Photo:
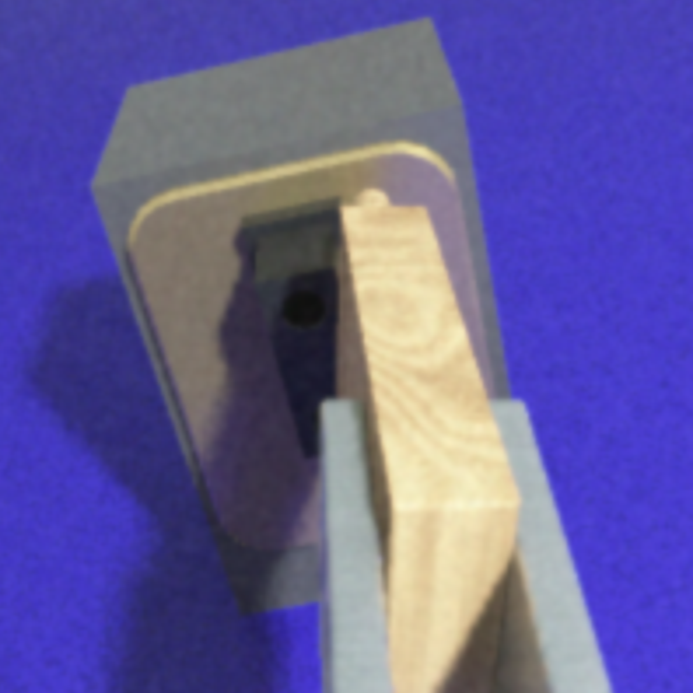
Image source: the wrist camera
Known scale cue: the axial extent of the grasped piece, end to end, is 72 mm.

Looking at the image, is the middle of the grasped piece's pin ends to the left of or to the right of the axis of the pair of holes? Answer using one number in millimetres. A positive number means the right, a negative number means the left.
8.0
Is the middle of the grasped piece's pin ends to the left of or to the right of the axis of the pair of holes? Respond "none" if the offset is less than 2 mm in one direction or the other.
right
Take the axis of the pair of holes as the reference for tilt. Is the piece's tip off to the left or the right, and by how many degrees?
The left, 2°
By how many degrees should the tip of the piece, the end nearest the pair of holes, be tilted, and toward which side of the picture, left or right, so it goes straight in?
2° to the right
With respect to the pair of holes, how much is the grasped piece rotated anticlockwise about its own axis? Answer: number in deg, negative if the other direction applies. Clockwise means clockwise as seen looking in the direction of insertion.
-13
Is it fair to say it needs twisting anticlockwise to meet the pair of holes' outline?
Yes
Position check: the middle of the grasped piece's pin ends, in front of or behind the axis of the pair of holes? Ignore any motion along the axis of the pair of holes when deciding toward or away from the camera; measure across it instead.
in front
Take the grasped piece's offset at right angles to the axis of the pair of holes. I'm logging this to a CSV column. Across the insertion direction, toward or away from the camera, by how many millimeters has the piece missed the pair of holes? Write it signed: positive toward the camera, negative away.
15.6
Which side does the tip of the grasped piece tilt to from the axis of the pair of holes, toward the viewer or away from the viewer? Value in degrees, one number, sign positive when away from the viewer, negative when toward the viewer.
-1
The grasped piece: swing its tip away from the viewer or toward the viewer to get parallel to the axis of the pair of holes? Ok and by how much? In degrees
1 deg away
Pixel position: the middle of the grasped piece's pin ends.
(367, 270)
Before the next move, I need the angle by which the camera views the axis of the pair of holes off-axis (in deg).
32
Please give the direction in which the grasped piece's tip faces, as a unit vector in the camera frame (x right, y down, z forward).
[-0.04, -0.52, 0.85]
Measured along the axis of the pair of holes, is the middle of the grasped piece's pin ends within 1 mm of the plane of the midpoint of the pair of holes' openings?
yes
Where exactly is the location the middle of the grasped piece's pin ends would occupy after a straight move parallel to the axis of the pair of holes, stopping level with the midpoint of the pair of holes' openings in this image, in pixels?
(367, 269)
